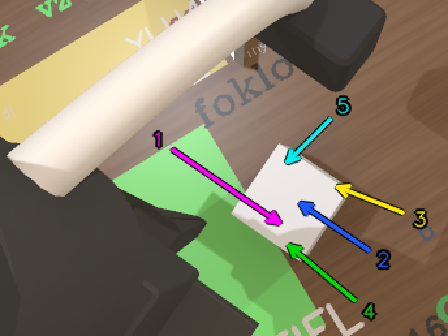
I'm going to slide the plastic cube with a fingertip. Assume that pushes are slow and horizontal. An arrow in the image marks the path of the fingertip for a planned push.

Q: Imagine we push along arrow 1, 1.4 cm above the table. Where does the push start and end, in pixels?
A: From (173, 150) to (278, 222)

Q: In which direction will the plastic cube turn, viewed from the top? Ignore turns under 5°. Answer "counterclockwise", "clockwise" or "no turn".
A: counterclockwise
